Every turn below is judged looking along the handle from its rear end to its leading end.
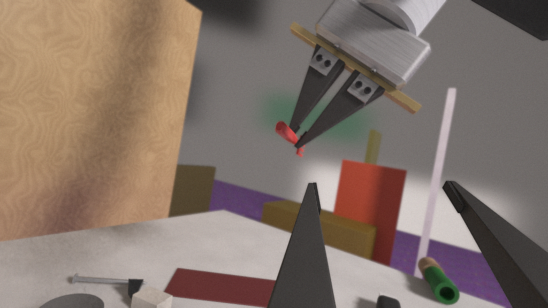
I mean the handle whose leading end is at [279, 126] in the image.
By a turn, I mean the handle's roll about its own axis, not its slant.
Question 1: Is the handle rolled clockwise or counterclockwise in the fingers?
Clockwise

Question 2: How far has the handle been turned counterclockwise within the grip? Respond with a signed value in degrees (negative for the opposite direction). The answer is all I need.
-25
